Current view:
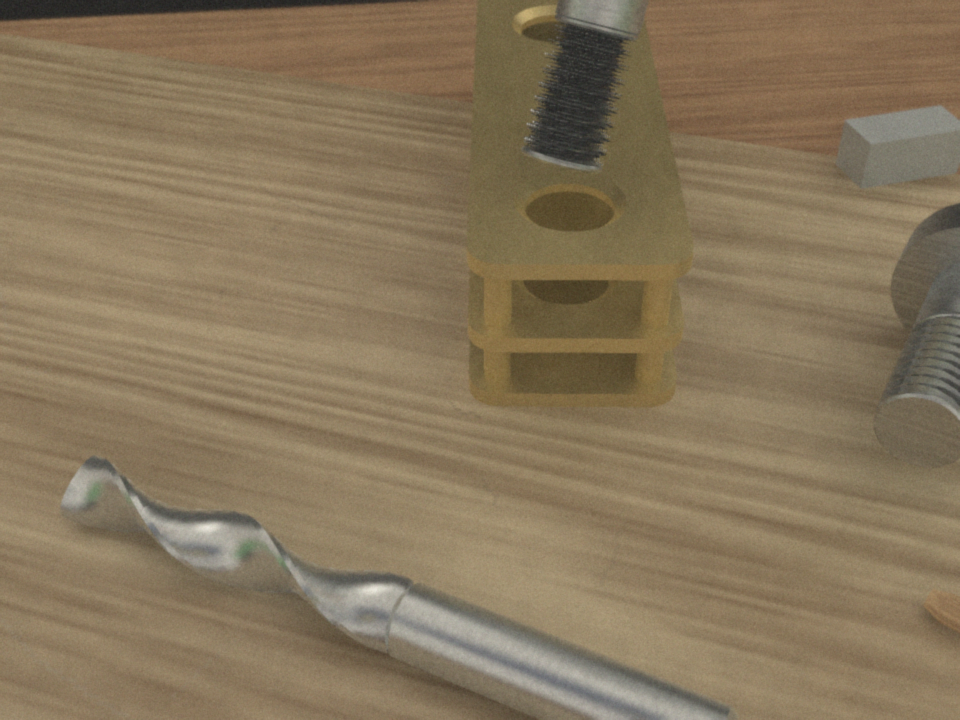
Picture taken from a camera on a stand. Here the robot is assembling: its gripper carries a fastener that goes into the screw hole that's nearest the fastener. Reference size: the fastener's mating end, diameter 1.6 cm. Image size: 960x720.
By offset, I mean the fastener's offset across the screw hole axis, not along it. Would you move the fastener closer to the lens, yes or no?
Yes

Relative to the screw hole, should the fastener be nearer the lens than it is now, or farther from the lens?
Nearer

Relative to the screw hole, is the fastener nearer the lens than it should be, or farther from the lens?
Farther

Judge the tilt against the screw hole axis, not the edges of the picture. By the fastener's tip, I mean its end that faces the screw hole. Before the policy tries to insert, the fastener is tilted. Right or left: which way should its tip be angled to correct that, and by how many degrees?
Right, 12.2 degrees

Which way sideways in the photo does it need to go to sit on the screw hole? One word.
right

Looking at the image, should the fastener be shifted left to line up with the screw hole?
No

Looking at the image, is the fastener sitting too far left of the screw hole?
Yes

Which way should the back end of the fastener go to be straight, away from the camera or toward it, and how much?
Toward the camera, 23.7 degrees.

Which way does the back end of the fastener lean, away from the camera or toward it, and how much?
Away from the camera, 23.7 degrees.
